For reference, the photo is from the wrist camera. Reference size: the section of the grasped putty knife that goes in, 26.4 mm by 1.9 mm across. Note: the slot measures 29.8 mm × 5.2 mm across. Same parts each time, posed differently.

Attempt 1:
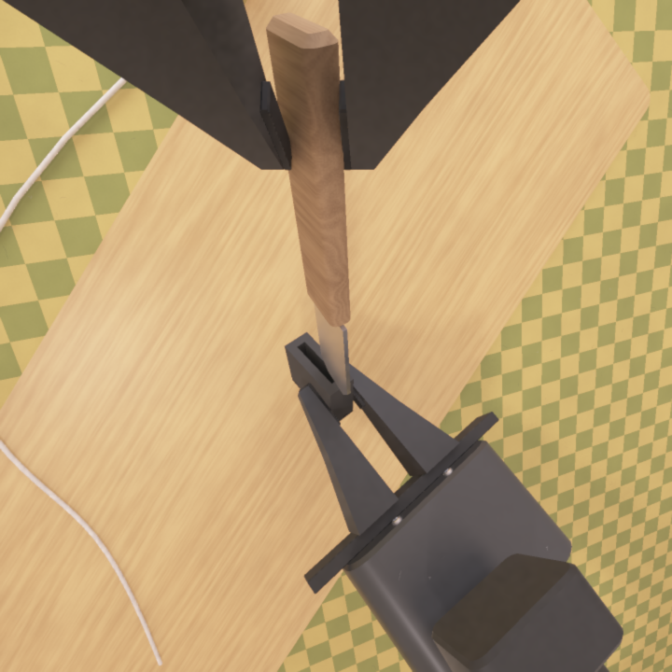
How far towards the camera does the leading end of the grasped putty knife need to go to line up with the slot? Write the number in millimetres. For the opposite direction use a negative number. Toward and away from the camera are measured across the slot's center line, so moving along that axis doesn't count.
-15
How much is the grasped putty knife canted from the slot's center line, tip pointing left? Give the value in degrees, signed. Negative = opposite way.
-1
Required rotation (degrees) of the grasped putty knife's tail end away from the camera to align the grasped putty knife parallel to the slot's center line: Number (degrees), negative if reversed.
-2
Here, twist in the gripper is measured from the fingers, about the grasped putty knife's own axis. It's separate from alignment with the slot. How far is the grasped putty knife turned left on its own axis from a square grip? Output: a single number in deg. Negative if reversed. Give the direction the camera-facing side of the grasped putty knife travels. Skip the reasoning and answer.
-31
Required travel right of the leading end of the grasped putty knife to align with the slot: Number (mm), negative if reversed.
-8
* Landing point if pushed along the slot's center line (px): (336, 385)

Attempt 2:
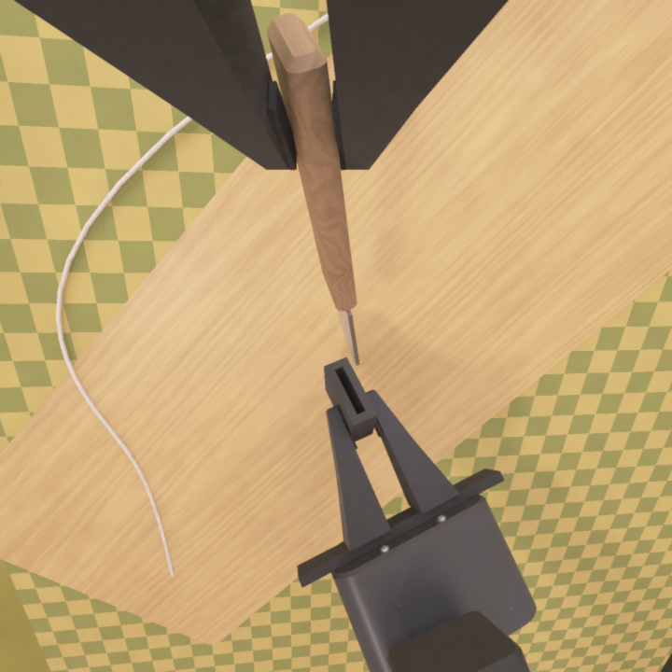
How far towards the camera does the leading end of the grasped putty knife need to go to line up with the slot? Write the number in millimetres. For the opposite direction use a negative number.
9
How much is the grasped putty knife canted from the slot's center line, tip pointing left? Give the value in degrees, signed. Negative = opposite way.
-7
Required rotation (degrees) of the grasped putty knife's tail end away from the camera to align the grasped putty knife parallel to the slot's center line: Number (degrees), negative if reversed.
1
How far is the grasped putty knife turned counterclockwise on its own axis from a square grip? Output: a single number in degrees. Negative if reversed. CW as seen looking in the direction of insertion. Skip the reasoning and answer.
20
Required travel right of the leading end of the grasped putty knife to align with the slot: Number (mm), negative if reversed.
1
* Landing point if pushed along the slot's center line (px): (349, 374)

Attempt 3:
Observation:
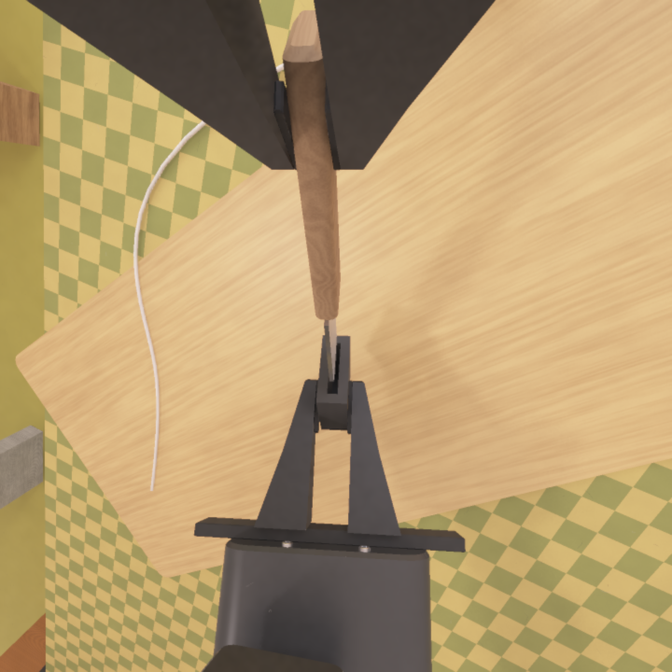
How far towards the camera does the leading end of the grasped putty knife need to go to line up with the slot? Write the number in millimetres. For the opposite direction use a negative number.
0
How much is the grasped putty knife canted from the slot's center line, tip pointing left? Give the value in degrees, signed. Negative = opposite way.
0
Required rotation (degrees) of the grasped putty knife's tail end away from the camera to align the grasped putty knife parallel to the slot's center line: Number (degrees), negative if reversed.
0
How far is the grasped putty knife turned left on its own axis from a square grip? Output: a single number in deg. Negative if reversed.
0
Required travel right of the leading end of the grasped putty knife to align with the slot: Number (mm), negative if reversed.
0
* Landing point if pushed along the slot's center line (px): (334, 367)

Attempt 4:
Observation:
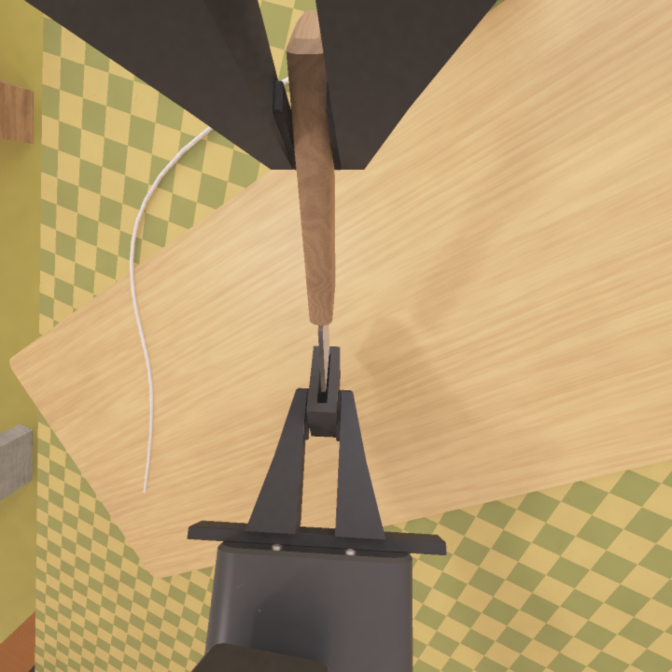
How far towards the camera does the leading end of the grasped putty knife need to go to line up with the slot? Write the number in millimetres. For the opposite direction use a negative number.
-6
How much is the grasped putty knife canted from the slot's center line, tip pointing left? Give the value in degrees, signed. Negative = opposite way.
1
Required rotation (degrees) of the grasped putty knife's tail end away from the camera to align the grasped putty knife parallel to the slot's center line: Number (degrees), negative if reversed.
-3
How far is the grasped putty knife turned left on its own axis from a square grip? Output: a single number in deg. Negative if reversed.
0
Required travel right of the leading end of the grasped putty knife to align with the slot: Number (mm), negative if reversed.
-1
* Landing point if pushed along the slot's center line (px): (326, 387)
